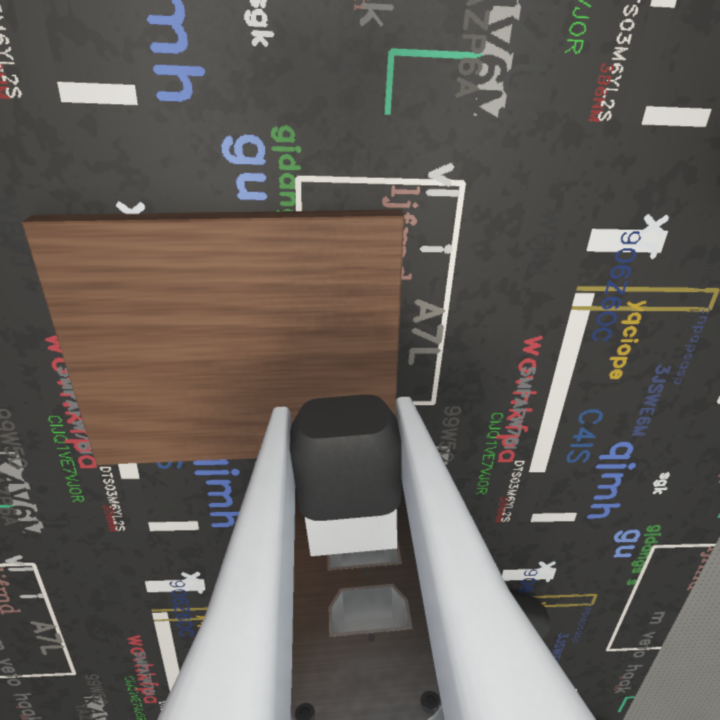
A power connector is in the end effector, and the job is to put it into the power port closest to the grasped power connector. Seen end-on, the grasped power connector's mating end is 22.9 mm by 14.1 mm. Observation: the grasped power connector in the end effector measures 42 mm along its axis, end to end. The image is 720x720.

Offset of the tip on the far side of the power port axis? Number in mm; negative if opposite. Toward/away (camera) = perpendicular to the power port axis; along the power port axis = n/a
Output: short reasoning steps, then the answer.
Tip at (352, 530), power port at (368, 608)
Gap along the axis ≈ 38.5 mm
Pushed straight in, it lands at (358, 617)
Its miss has a component of 8.1 px towards the camera
Scale that way ≈ 2.87 px/mm
Offset = 8.1 / 2.87 = 2.8 mm
Answer: -2.8
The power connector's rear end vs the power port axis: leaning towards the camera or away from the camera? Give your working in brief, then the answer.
If it were straight, the power connector would be seen about 42° from end-on
It's seen about 38° from end-on
Its rear end leans 42 - 38 = 4° towards the camera, so its tip points away from the camera
Answer: towards
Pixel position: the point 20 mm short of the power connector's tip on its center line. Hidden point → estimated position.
(348, 480)
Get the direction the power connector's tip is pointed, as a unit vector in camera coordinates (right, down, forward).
[0.04, 0.82, 0.58]
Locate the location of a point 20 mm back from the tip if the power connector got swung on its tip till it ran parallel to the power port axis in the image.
(348, 476)
